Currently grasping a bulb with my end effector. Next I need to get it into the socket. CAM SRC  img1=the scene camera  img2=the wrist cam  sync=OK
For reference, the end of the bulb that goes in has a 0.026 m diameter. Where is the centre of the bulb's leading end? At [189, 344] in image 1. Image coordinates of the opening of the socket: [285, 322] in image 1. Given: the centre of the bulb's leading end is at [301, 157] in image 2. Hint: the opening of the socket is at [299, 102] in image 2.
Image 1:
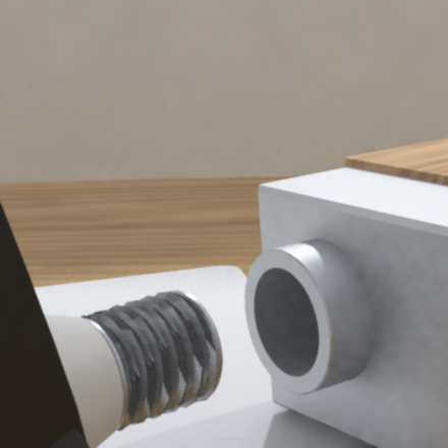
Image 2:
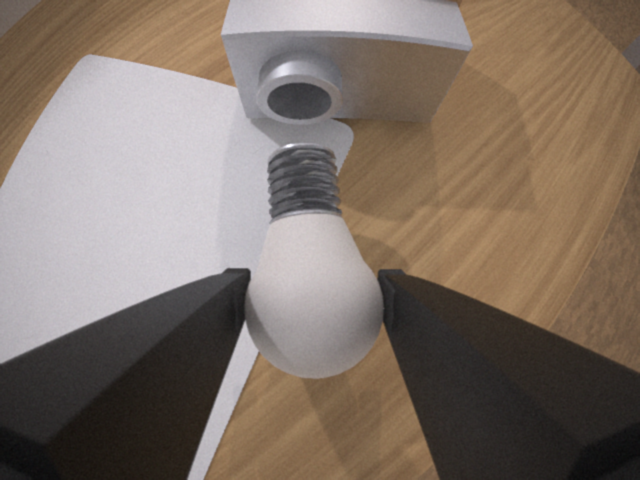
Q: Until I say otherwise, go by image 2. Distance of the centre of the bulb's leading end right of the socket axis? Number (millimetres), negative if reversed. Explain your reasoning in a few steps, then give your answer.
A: Leading end at [301, 157], socket at [299, 102]
Gap along the axis ≈ 26.8 mm
Pushed straight in, it lands at [302, 99]
Its miss has a component of 3.5 px right
Scale that way ≈ 2.47 px/mm
Offset = 3.5 / 2.47 = 1.4 mm
=> 1.4
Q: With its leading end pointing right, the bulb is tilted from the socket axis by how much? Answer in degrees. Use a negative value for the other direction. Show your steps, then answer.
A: Leading end at [301, 157]
50 mm back along its center line: [312, 295]
If it were straight, that would be at [298, 295]
The difference has a component of 14.2 px right
At about 3.01 px/mm, that's 14.2 / 3.01 = 4.7 mm
Its rear end leans asin(4.7 / 50) = 5° that way, so its leading end points left
=> -5
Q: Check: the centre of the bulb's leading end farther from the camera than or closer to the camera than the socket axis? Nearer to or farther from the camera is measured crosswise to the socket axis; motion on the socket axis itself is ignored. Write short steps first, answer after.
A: Image 2: leading end at [301, 157], socket at [299, 102]
Image 1: leading end at [189, 344], socket at [285, 322]
Let g be the gap along the axis, d the offset away from image 2's camera, and s the offset to the right in image 2
s ≈ 1.4 mm
In image 2 it looks 20.5 mm out along the axis: 0.81 g + 0.59 d = 20.5
In image 1 it looks -1.1 mm across the axis (down is positive): 0.91 d + 0.41 s = -1.1
Solving: g = 26.6 mm, d = -1.8 mm
=> closer
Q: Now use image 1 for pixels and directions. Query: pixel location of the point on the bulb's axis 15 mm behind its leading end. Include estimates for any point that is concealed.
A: [132, 362]
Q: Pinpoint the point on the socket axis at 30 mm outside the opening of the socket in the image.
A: [174, 354]
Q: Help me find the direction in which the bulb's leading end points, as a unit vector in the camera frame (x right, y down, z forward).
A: [0.68, -0.19, 0.71]
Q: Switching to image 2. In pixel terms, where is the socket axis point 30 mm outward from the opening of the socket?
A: [297, 167]
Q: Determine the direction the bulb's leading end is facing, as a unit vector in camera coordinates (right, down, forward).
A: [-0.09, -0.97, 0.21]
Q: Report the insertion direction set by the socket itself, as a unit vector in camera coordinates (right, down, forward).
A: [0.00, -0.98, 0.22]
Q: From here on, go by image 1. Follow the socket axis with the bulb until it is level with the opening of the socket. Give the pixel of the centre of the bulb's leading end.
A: [288, 316]
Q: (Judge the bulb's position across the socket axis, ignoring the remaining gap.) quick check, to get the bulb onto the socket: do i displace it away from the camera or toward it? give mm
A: away from the camera, 2.0 mm
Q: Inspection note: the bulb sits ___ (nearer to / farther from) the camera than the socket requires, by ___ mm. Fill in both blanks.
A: Nearer to, 2.0 mm
